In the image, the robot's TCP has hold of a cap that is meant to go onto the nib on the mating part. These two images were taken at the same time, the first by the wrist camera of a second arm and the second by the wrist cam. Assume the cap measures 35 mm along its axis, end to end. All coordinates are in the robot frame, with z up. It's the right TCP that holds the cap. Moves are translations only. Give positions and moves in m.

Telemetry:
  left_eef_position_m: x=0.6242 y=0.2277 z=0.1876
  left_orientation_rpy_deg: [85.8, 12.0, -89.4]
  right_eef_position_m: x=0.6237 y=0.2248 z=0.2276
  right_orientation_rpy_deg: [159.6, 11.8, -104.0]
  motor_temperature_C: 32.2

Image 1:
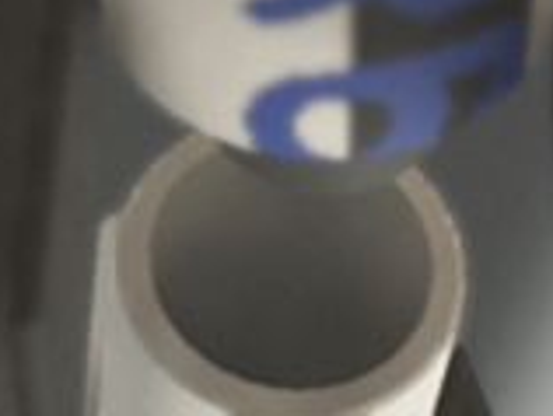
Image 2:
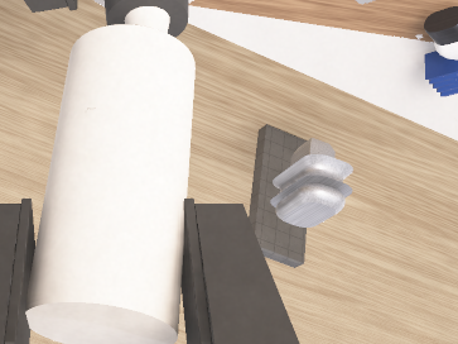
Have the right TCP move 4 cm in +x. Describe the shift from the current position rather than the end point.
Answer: x=0.0400 y=0.0000 z=0.0000
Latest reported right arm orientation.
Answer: [159.6, 11.8, -104.0]
